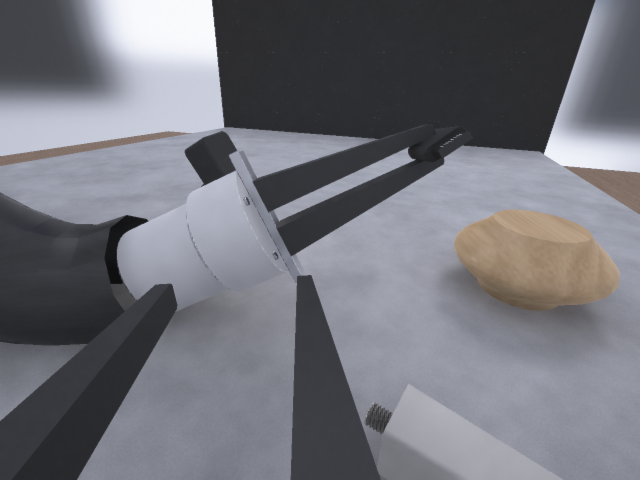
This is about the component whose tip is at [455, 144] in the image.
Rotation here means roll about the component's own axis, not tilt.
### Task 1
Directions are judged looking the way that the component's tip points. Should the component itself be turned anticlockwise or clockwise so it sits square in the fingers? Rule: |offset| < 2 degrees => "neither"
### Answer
anticlockwise
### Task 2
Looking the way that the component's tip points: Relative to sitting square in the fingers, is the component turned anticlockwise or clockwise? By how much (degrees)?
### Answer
10 degrees clockwise
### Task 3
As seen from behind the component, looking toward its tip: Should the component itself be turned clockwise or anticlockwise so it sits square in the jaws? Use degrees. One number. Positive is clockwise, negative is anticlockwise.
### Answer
-10
